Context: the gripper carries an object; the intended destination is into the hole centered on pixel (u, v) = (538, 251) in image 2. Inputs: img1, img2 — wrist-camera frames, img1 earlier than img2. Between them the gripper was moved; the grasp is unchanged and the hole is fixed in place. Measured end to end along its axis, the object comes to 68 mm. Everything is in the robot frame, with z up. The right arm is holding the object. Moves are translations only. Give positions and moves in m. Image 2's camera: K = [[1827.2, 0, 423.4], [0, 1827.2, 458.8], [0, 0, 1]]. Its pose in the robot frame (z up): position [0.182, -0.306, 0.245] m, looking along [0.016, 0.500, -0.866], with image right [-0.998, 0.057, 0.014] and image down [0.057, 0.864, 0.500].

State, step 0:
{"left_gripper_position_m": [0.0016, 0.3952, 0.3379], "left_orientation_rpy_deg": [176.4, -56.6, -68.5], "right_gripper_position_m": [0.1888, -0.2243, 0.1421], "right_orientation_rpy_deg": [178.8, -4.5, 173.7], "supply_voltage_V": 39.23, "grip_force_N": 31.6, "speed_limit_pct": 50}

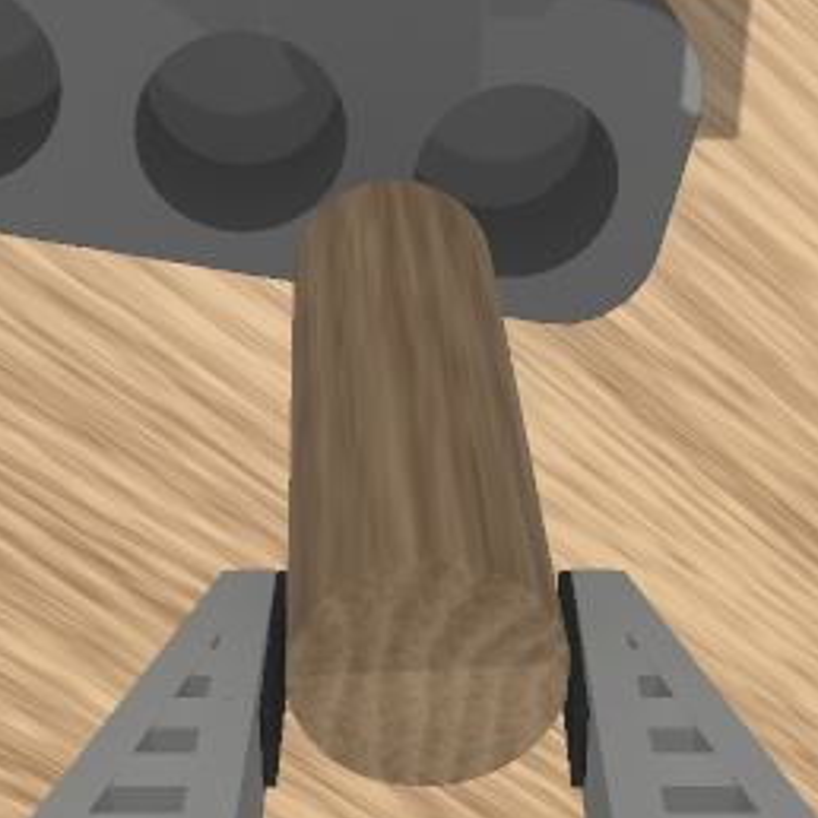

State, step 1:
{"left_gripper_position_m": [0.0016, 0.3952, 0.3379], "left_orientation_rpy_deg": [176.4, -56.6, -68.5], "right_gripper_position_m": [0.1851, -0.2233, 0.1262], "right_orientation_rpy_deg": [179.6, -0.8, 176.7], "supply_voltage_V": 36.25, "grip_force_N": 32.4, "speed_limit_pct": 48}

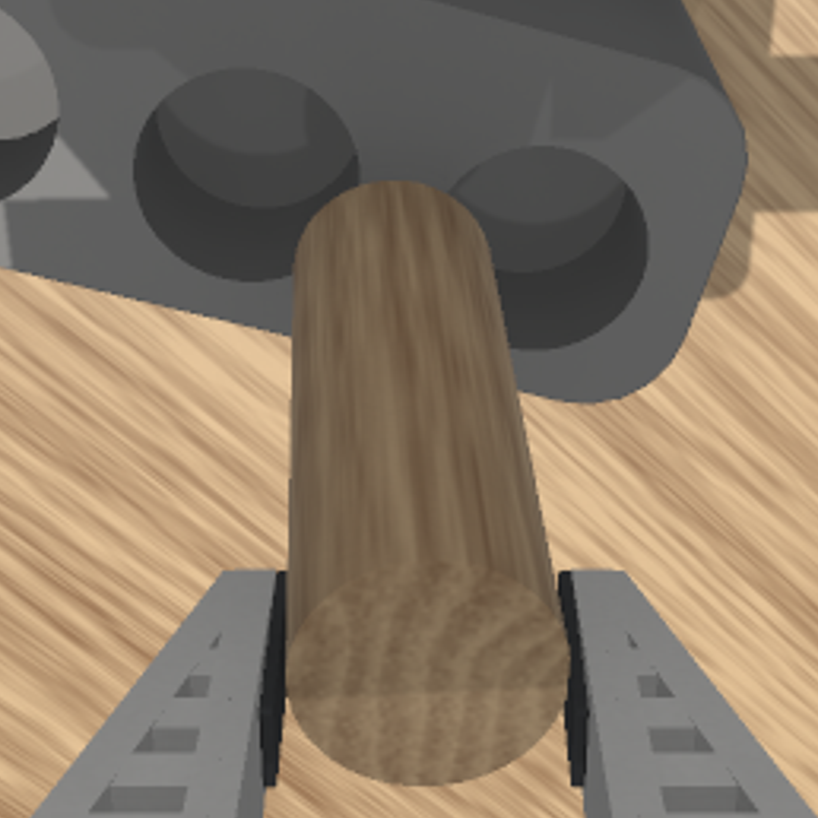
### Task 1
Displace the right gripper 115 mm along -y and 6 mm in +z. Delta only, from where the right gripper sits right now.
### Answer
[0.0000, -0.1150, 0.0060]
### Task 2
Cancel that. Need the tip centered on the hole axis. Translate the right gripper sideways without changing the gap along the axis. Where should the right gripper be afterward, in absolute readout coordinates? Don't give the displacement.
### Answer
[0.1697, -0.2231, 0.1262]
